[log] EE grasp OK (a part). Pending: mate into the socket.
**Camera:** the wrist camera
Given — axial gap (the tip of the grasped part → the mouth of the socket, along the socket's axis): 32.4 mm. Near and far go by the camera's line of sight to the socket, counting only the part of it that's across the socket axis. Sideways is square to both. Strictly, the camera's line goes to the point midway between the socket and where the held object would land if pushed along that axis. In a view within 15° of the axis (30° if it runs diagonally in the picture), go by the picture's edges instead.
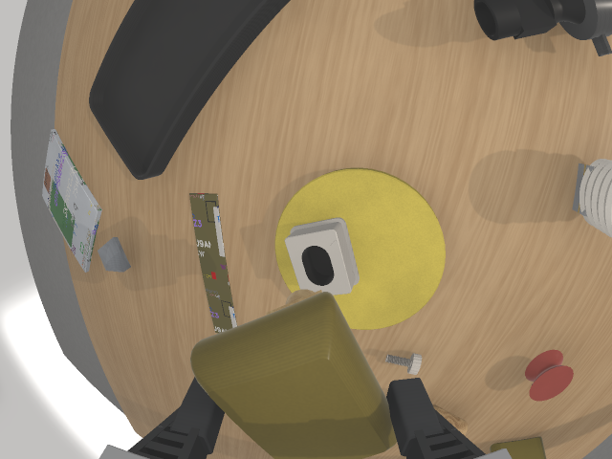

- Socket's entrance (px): [317, 266]
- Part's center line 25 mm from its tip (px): [307, 346]
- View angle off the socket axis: 31°
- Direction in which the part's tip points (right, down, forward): [0.01, -0.24, 0.97]
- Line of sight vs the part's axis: 31°
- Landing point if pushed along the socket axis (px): [327, 277]
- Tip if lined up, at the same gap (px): [295, 298]

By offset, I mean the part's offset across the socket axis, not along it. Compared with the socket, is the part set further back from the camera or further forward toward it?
Further back

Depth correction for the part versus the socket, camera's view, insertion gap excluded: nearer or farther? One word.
nearer

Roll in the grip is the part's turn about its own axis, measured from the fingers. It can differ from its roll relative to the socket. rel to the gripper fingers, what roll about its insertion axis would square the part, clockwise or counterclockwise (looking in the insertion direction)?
clockwise

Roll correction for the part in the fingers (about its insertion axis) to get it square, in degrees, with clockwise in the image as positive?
26°

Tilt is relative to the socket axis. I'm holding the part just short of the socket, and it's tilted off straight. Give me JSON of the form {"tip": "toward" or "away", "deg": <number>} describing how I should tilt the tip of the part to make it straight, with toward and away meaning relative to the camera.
{"tip": "toward", "deg": 13}

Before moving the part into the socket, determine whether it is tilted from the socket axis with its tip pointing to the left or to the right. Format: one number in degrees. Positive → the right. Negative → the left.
-14

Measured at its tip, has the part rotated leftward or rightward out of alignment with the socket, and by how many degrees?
Leftward, 14°

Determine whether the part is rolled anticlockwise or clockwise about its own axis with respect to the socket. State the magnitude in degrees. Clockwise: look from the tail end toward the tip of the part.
10° anticlockwise
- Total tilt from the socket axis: 19°
